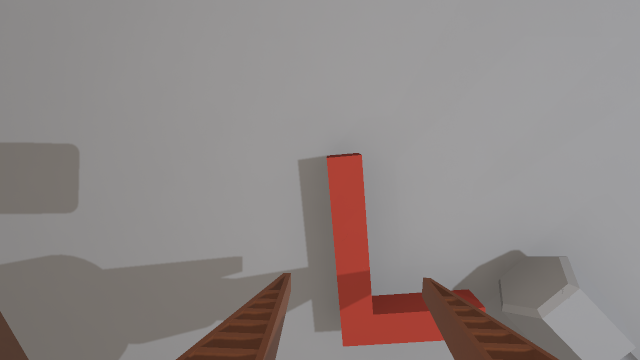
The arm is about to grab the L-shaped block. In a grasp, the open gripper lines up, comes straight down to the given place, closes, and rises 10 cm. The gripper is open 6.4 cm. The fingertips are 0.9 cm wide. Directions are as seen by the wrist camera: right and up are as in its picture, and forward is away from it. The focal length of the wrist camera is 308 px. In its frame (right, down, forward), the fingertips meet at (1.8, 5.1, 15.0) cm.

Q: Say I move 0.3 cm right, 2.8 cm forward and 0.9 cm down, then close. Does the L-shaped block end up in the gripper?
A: Yes

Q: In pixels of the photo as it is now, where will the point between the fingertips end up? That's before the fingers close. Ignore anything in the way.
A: (355, 284)

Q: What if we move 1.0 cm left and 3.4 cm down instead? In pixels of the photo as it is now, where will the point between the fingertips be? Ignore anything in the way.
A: (336, 353)

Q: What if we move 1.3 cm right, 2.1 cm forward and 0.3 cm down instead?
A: (375, 277)

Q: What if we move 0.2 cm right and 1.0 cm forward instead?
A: (357, 277)

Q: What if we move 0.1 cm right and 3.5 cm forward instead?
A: (350, 264)

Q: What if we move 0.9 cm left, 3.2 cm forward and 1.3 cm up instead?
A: (334, 244)

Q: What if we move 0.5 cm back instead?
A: (357, 287)

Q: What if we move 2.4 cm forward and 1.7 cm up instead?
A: (351, 239)
